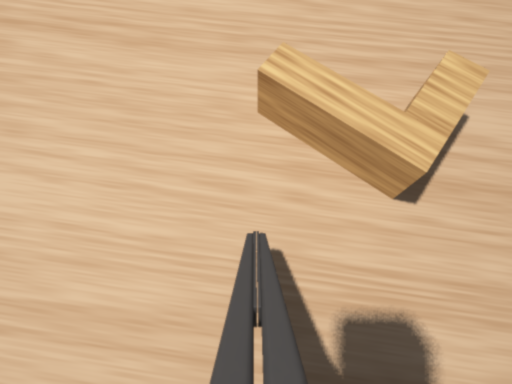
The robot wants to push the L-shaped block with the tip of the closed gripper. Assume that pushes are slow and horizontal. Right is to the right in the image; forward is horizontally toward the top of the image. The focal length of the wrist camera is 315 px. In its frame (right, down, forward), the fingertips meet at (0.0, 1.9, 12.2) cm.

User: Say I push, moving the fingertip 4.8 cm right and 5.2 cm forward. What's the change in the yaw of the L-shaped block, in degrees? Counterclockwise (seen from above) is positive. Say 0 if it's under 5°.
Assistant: 0

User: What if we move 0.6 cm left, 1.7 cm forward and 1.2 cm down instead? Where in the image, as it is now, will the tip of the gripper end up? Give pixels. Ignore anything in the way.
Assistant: (242, 207)
